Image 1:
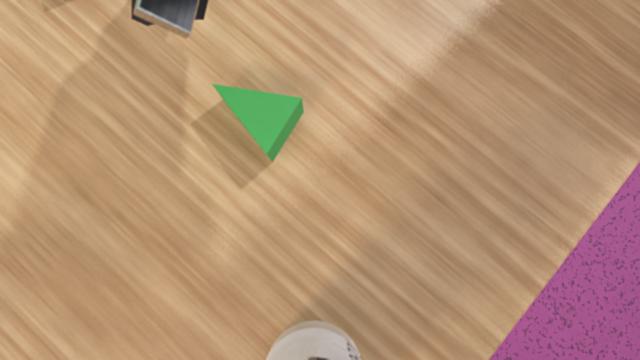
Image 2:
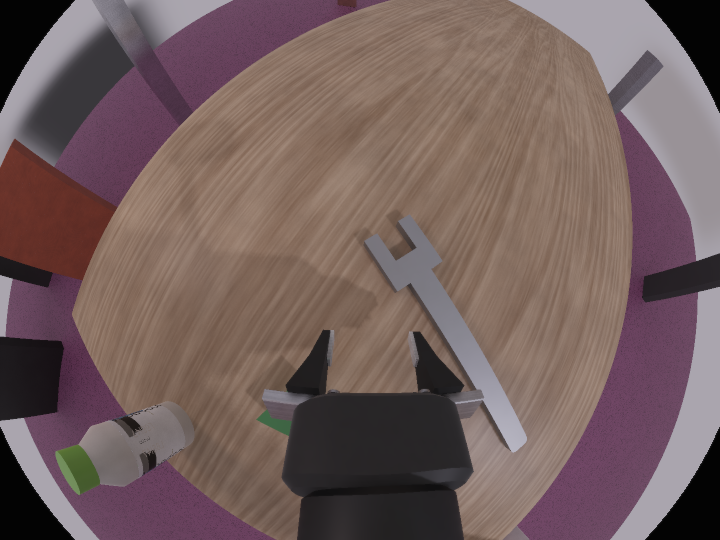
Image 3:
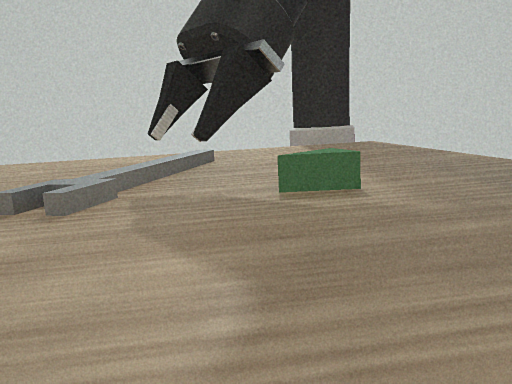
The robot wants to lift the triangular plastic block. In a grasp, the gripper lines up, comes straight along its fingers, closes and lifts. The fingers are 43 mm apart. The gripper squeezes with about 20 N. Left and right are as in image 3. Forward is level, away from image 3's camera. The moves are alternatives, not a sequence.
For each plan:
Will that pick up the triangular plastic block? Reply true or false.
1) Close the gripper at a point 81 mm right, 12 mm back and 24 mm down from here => true
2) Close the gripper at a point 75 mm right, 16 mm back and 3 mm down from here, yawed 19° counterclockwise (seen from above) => false
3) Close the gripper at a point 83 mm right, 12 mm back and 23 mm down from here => true
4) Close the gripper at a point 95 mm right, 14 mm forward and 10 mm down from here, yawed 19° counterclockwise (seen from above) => false
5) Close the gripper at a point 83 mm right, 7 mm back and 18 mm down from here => true
